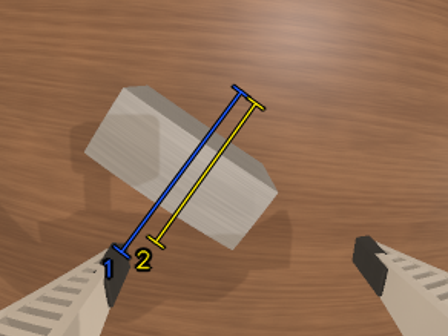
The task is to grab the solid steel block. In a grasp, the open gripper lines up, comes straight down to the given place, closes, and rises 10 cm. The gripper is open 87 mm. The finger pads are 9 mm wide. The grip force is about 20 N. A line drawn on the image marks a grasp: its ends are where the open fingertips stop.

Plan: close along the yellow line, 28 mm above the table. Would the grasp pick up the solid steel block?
Yes.
